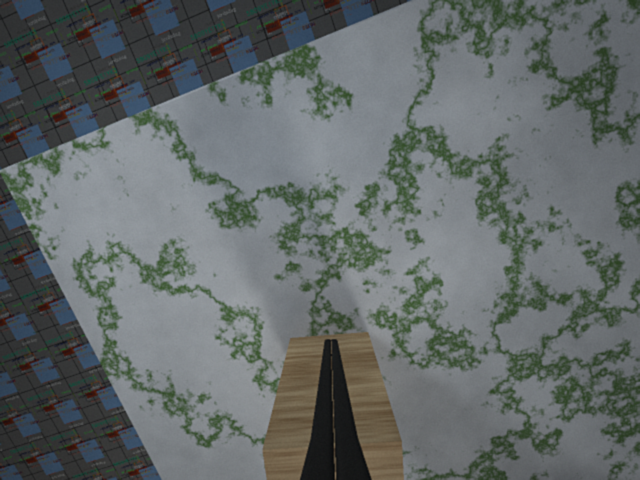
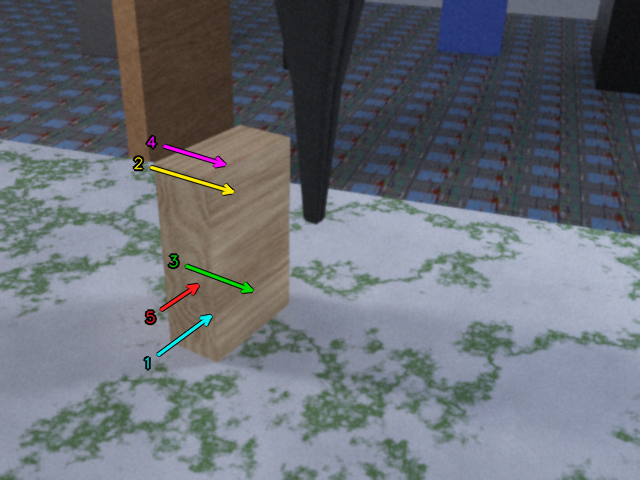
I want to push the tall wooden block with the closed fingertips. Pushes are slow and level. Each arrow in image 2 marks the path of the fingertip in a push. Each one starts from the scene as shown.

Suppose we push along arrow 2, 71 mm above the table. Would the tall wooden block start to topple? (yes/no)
yes

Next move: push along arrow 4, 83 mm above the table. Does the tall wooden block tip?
Yes.
